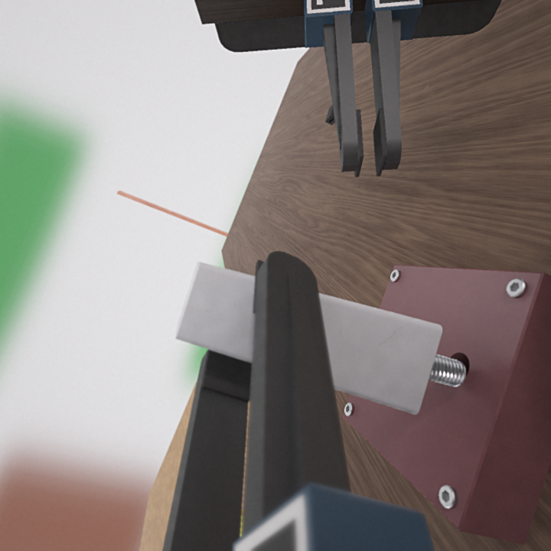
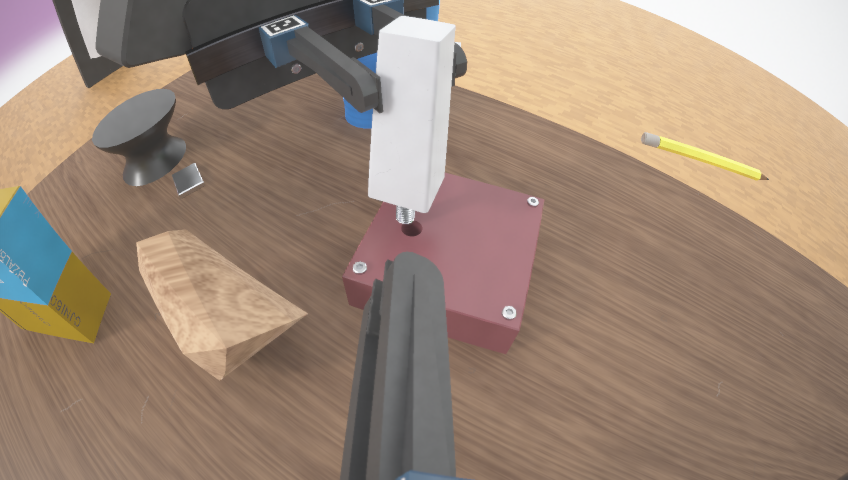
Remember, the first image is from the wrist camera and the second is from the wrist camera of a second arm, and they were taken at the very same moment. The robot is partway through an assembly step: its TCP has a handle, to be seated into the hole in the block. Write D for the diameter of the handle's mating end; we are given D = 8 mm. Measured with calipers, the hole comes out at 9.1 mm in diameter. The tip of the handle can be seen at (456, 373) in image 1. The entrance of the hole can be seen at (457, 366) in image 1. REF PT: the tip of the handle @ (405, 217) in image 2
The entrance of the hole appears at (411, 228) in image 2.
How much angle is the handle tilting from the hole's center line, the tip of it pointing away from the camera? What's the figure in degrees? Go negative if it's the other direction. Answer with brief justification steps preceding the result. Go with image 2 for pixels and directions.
Tip at (405, 217)
50 mm back along its center line: (412, 116)
If it were straight, that would be at (405, 119)
The difference has a component of 2.9 px away from the camera
At about 1.62 px/mm, that's 2.9 / 1.62 = 1.8 mm
Its tail end leans asin(1.8 / 50) = 2° that way, so its tip points toward the camera
Final answer: -2
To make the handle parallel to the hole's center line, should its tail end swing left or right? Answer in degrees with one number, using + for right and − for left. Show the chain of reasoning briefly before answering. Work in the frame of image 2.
Tip at (405, 217)
50 mm back along its center line: (412, 116)
If it were straight, that would be at (405, 119)
The difference has a component of 6.6 px right
At about 2.97 px/mm, that's 6.6 / 2.97 = 2.2 mm
Its tail end leans asin(2.2 / 50) = 3° that way, so its tip points left
Final answer: -3
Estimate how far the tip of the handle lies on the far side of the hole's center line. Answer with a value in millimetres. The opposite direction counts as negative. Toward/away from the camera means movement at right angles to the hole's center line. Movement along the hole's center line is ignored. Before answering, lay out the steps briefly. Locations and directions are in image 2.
Image 2: tip at (405, 217), hole at (411, 228)
Image 1: tip at (456, 373), hole at (457, 366)
Let g be the gap along the axis, d the offset away from image 2's camera, and s the offset to the right in image 2
s ≈ -2.8 mm
In image 2 it looks 4.4 mm out along the axis: 0.64 g + 0.76 d + 0.01 s = 4.4
In image 1 it looks -0.3 mm out along the axis: 0.72 g - 0.21 d + 0.66 s = -0.3
Solving: g = 3.1 mm, d = 3.2 mm
Final answer: 3.2
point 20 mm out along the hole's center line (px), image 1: (405, 348)
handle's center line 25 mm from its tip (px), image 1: (384, 353)
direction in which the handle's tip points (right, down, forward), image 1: [0.93, 0.30, 0.23]
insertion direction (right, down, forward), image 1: [0.90, 0.34, 0.26]
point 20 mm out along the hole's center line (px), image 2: (412, 194)
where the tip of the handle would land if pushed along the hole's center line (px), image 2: (405, 222)
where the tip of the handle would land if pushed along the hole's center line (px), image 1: (464, 376)
